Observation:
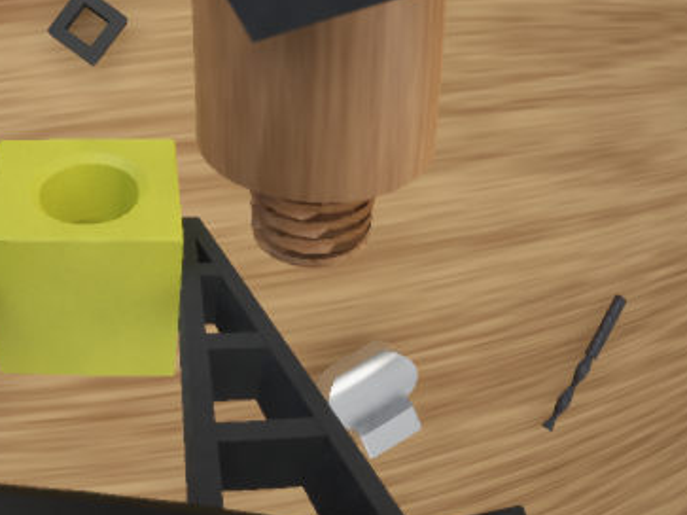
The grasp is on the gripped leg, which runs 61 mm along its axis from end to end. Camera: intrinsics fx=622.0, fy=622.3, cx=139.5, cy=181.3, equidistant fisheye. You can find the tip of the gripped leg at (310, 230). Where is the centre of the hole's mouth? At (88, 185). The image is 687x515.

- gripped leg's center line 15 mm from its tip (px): (316, 129)
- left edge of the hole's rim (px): (39, 182)
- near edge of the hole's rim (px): (80, 218)
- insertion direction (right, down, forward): [0.00, 0.80, 0.60]
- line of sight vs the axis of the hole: 53°
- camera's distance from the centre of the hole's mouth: 10.7 cm
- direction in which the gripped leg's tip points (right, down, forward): [0.11, 0.83, 0.55]
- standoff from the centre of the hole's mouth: 12 mm
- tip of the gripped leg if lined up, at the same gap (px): (85, 124)
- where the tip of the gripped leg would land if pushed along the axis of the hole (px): (295, 294)
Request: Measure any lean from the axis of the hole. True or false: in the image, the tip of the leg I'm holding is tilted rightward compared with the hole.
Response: True
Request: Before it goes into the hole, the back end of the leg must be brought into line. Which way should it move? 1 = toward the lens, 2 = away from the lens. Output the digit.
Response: 1
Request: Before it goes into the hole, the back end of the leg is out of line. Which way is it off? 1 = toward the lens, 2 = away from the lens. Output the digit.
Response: 2
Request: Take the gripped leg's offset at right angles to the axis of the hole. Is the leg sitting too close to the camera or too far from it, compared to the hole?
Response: Too close
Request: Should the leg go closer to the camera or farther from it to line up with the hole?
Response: Farther
